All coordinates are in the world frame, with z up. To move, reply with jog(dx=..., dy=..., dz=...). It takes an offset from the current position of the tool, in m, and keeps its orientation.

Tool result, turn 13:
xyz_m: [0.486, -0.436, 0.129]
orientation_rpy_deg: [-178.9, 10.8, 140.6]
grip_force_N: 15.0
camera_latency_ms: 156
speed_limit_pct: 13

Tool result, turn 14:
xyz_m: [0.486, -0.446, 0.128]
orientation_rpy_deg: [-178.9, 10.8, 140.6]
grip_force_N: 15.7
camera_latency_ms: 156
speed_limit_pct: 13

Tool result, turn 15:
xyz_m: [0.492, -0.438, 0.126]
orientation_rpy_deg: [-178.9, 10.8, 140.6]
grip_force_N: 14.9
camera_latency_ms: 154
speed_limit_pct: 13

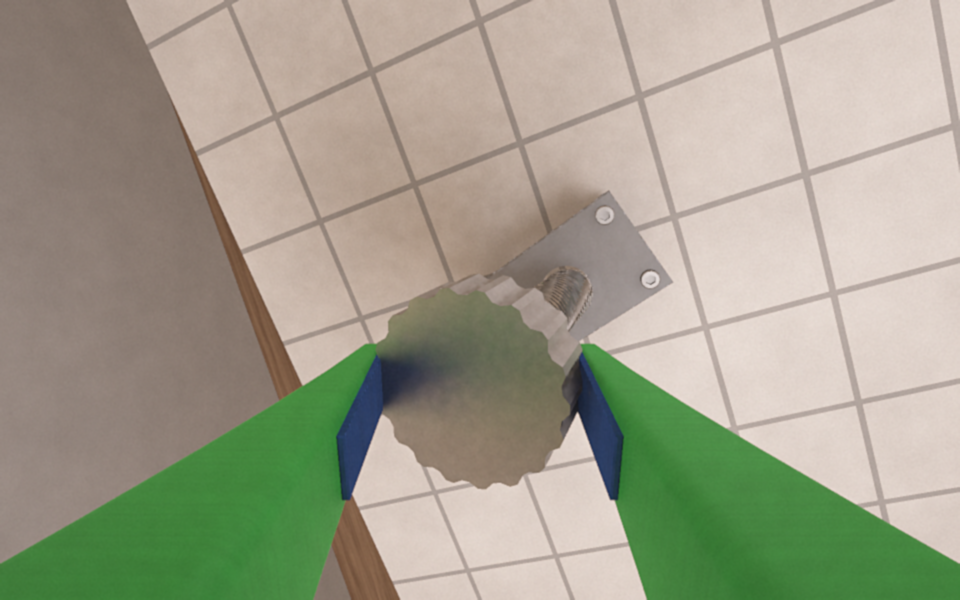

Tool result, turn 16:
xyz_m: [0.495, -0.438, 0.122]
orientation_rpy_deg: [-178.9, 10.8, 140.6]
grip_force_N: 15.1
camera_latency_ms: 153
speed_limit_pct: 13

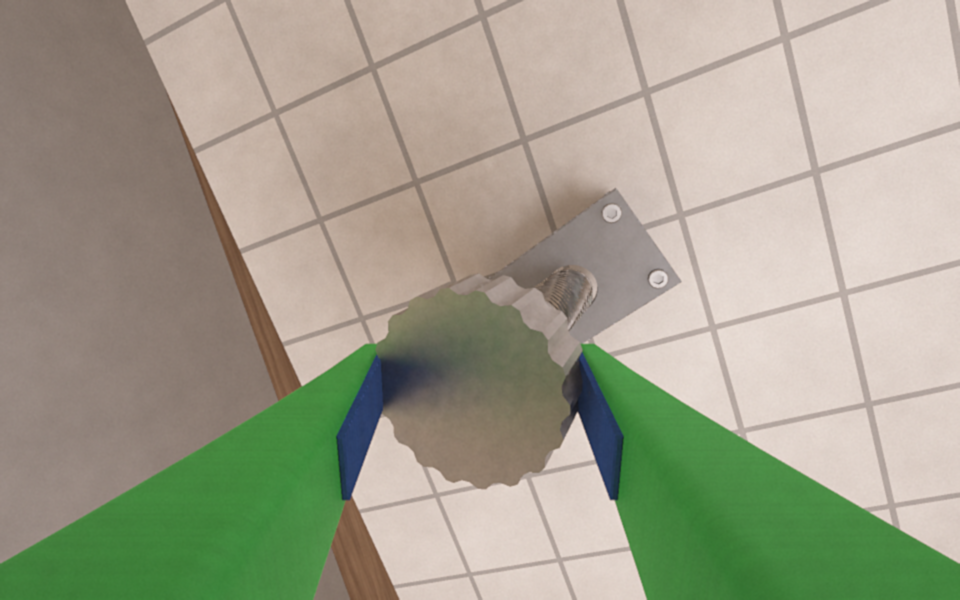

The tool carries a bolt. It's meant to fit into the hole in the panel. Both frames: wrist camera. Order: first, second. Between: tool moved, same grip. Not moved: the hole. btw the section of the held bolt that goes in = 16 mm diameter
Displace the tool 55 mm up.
jog(dx=0.000, dy=0.000, dz=0.055)
